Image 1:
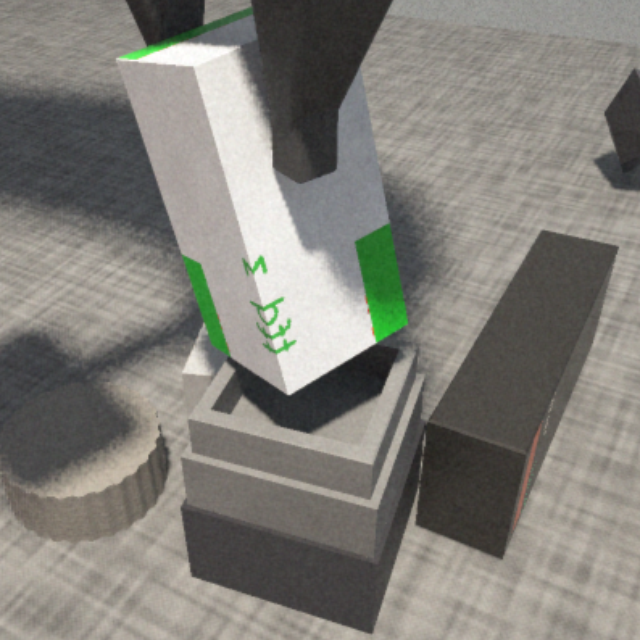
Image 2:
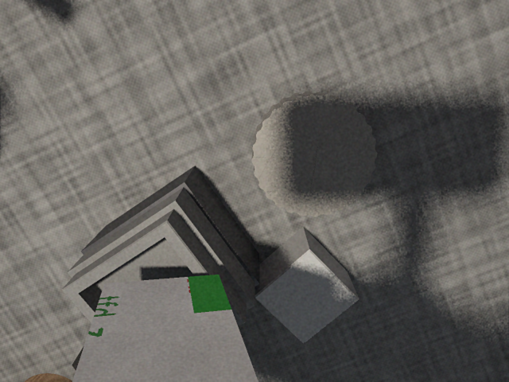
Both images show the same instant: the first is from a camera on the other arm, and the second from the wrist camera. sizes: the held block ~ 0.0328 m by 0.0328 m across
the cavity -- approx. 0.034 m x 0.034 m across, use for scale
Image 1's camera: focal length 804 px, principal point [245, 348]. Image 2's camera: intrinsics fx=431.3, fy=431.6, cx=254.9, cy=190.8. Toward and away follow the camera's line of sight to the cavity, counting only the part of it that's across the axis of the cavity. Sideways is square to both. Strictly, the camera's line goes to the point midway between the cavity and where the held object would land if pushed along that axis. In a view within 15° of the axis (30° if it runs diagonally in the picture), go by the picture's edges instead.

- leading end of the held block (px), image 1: [306, 335]
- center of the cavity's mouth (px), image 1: [308, 378]
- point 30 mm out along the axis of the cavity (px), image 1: [307, 267]
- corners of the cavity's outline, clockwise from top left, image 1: [265, 322], [399, 348], [359, 446], [210, 409]
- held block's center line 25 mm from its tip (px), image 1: [280, 237]
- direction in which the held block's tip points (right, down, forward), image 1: [0.26, 0.83, 0.50]
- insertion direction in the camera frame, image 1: [0.05, 0.78, 0.62]
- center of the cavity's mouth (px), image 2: [154, 306]
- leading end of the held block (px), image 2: [165, 330]
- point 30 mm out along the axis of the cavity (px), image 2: [126, 370]
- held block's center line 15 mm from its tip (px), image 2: [165, 357]
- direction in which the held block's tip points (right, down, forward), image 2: [-0.21, -0.17, 0.96]
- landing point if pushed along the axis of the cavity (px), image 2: [170, 315]
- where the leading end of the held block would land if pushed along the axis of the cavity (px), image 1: [306, 361]
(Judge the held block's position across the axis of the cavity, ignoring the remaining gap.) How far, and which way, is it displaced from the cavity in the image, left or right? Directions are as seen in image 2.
5.8 mm right
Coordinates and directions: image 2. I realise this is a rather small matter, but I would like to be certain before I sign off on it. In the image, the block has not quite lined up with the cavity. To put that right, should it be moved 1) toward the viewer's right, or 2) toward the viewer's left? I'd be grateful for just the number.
2
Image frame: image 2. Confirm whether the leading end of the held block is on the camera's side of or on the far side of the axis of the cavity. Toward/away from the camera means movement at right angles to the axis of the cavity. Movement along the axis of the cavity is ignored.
far side
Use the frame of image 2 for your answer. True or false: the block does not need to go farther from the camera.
True
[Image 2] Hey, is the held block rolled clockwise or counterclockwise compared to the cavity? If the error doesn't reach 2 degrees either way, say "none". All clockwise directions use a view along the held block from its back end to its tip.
clockwise
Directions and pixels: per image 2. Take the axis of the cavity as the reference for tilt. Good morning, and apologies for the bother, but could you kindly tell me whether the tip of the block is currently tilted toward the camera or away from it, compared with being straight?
Away
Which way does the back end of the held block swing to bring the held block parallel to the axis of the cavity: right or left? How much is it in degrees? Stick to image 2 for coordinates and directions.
9 degrees left
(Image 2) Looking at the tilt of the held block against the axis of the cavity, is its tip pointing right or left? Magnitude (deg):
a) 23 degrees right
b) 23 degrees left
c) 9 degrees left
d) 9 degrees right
c
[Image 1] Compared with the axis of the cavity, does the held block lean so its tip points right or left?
right
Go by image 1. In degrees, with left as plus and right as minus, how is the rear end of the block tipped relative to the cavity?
+12°
